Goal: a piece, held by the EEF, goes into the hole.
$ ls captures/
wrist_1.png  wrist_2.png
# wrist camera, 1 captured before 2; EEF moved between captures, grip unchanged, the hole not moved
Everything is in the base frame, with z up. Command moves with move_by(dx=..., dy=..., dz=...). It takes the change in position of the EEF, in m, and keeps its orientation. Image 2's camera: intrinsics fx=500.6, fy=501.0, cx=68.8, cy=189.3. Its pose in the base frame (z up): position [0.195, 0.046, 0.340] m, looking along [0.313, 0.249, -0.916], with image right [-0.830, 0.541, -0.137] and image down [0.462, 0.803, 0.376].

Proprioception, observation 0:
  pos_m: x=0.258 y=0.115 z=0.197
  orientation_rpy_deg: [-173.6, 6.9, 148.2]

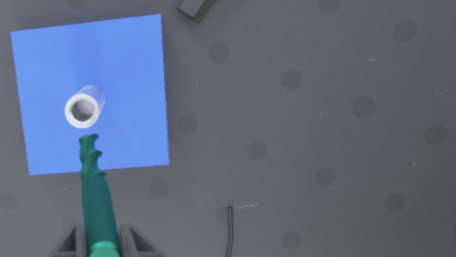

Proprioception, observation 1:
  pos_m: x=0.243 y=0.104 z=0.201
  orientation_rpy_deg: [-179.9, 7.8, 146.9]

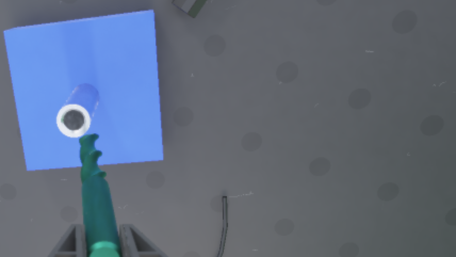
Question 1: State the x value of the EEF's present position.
0.243 m
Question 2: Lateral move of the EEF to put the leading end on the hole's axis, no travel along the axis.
move_by(dx=0.004, dy=-0.011, dz=0.000)
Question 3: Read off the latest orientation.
[-179.9, 7.8, 146.9]
